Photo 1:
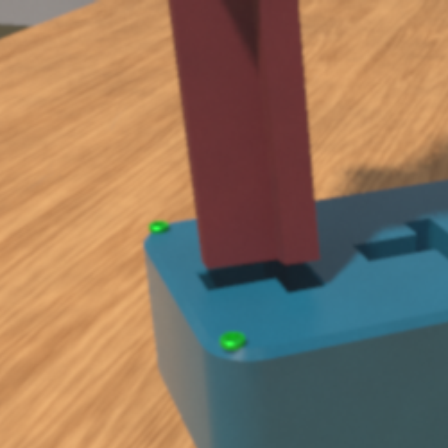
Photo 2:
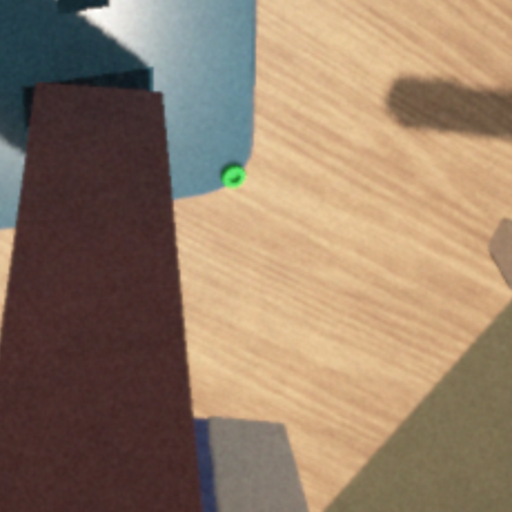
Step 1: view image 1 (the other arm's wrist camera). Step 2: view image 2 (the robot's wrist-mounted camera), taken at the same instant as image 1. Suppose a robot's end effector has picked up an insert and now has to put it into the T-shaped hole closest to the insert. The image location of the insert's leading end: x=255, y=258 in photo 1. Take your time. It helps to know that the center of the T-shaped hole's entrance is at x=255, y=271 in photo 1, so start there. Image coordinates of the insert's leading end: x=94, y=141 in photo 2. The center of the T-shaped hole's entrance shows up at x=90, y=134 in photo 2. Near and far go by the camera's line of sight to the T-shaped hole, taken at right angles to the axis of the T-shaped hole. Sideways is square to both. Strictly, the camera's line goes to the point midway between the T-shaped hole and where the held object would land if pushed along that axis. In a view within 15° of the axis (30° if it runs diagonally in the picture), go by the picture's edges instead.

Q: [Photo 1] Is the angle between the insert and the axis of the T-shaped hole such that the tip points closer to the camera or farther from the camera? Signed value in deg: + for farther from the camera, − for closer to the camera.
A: -15
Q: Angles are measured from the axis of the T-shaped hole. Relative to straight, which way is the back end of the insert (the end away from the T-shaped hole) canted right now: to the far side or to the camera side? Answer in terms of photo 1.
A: Far side
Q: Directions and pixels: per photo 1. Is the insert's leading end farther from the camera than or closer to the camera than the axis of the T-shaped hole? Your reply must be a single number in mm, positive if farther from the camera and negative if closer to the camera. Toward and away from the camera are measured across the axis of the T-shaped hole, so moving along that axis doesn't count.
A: 0.1
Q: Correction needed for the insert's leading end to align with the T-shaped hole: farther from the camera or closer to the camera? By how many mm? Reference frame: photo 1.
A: 0.1 mm closer
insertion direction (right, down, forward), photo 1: [0.01, 0.81, 0.59]
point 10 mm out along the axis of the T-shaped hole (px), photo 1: x=253, y=231
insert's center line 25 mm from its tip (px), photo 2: x=92, y=218
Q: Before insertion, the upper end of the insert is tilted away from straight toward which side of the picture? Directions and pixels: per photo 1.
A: Left
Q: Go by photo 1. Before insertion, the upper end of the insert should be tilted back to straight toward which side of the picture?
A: Right
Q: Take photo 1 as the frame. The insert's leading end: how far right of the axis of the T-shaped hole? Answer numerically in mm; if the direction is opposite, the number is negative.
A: 0.3
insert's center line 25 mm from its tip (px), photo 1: x=243, y=145
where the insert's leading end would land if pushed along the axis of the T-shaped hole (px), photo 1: x=256, y=271
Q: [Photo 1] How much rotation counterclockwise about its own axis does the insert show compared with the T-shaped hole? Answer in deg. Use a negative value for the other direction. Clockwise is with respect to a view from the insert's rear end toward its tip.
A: -6
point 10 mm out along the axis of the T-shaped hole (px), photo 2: x=103, y=161
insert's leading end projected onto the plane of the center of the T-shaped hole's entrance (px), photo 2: x=90, y=133
